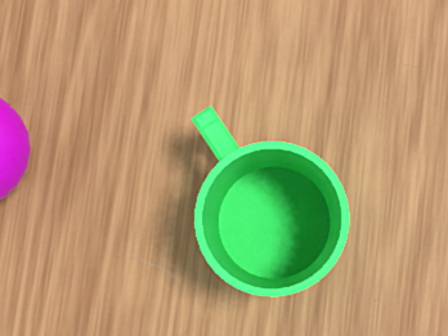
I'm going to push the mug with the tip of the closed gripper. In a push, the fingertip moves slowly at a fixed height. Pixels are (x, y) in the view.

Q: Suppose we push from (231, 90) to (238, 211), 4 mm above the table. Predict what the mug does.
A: It slides, and turns counterclockwise by about 45° (seen from above).
